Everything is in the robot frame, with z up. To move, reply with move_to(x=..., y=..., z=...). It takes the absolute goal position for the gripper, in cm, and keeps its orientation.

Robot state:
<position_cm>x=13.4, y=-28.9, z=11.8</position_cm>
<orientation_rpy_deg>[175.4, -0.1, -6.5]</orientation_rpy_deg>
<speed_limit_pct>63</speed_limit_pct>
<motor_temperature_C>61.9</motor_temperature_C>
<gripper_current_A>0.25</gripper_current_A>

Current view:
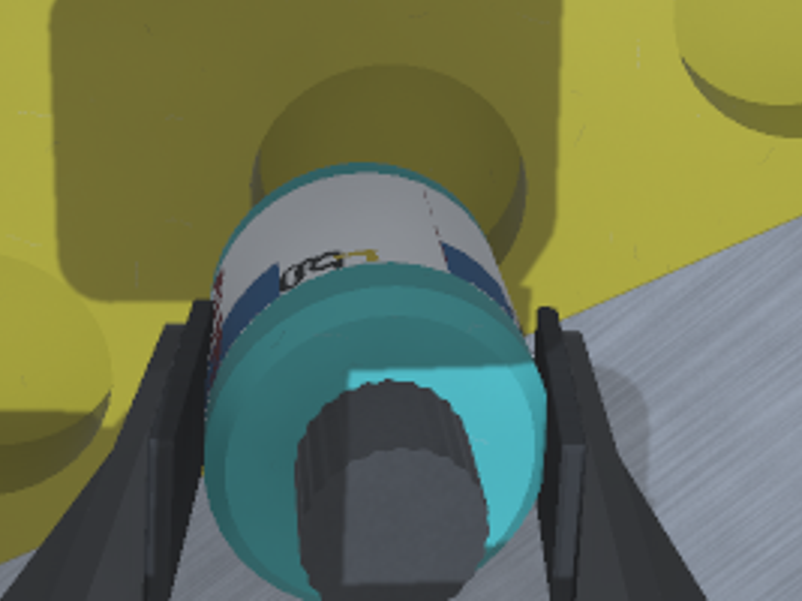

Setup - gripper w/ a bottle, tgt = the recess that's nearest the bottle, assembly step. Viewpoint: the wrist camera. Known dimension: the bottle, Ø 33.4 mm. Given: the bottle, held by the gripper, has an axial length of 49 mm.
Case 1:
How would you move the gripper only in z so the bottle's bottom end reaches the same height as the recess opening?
move_to(x=13.4, y=-28.9, z=9.6)

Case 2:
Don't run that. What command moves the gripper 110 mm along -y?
move_to(x=13.4, y=-39.9, z=11.8)
